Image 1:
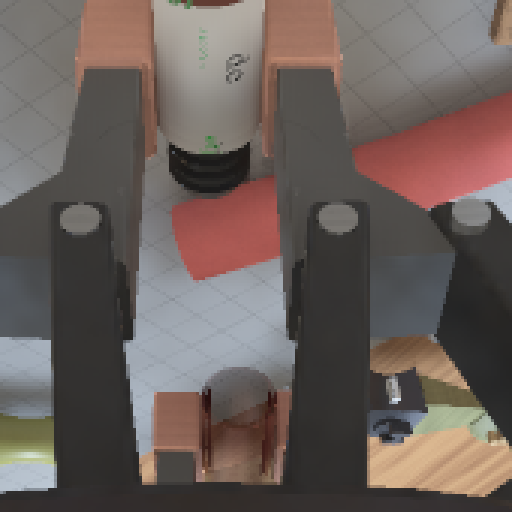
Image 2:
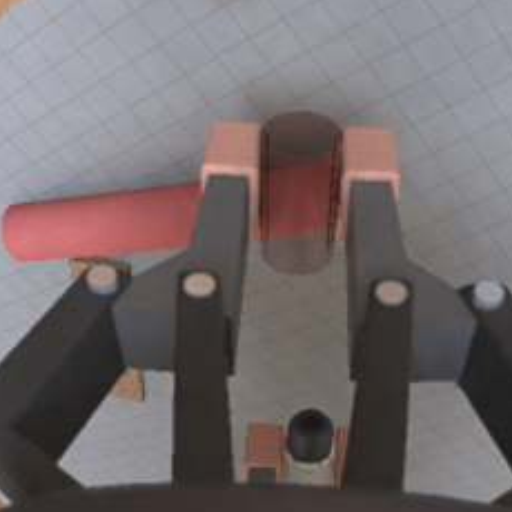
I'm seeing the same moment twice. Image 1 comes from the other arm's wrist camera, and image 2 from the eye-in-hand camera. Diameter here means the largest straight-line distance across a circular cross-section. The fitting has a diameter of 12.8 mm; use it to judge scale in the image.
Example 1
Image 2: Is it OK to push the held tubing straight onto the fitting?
Not yet. Move the held tubing 5.7 mm right. Then slide it straight on.
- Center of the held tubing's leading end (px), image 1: [239, 396]
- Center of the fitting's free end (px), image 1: [209, 175]
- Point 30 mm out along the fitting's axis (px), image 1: [210, 287]
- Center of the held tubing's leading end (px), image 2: [296, 249]
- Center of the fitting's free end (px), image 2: [311, 423]
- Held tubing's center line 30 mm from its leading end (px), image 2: [301, 136]
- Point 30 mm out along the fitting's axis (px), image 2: [316, 360]
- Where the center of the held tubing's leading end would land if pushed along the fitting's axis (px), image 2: [290, 422]
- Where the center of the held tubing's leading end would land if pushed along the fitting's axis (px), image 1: [245, 174]
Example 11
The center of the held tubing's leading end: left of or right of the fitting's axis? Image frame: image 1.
Right
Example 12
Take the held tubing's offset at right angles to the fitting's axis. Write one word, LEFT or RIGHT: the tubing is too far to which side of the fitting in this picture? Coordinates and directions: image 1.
RIGHT
